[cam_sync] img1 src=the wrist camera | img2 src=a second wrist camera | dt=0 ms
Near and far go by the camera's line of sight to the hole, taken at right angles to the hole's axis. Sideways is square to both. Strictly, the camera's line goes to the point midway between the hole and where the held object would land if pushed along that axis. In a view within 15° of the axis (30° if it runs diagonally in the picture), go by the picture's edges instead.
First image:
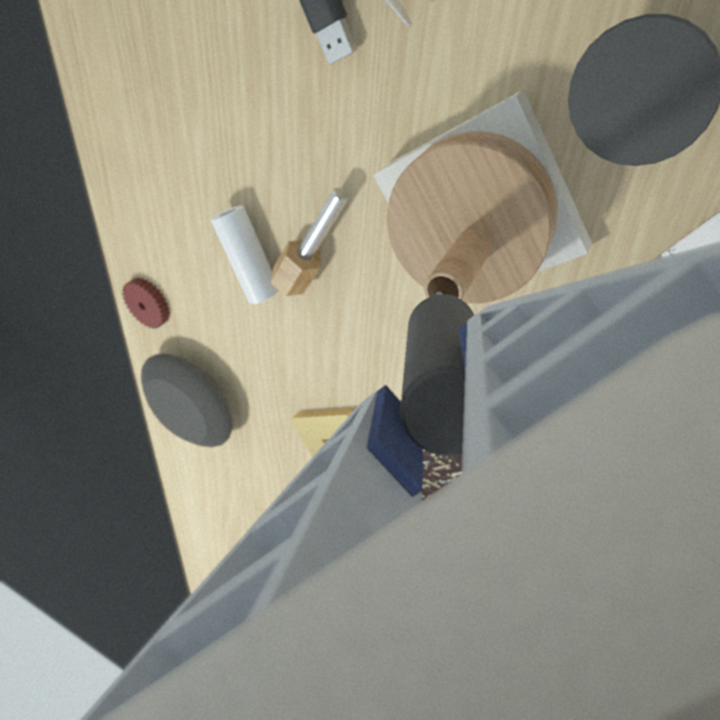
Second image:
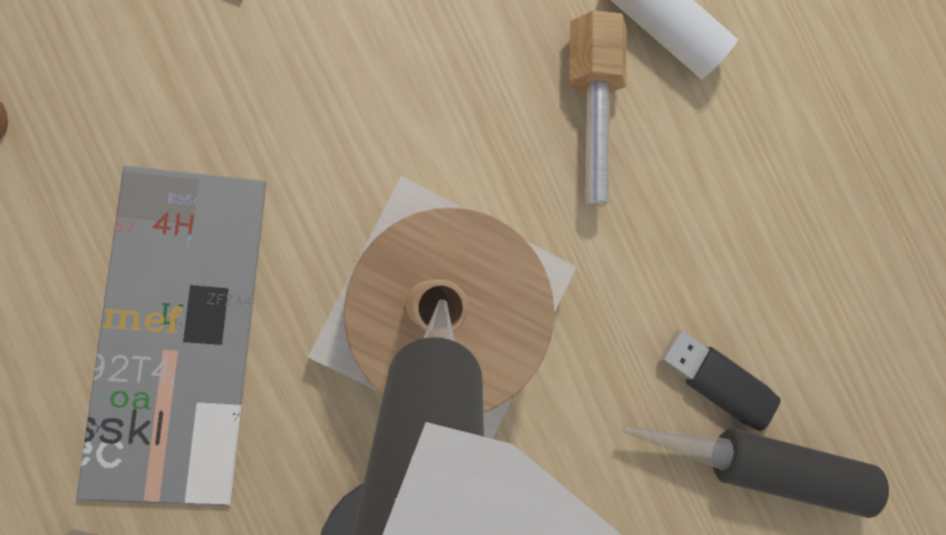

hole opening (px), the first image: (442, 291)
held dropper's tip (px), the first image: (439, 294)
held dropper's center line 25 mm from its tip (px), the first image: (441, 315)
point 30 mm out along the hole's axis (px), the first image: (411, 337)
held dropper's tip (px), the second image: (442, 303)
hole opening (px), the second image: (440, 307)
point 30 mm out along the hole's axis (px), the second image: (454, 312)
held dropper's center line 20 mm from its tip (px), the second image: (438, 341)
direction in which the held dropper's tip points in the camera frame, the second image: [0.00, -0.35, 0.94]
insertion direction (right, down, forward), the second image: [-0.13, 0.02, 0.99]
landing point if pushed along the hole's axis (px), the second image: (441, 303)
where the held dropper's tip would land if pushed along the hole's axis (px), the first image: (440, 292)
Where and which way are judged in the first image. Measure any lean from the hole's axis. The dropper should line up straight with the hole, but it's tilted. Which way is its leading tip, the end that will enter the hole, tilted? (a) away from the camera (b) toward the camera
a
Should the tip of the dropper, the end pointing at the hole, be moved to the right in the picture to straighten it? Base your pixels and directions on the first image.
Yes
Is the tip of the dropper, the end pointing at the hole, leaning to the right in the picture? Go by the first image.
No
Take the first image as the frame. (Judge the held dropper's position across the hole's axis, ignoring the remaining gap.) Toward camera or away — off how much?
1.0 mm away from the camera.
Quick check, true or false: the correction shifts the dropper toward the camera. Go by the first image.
True
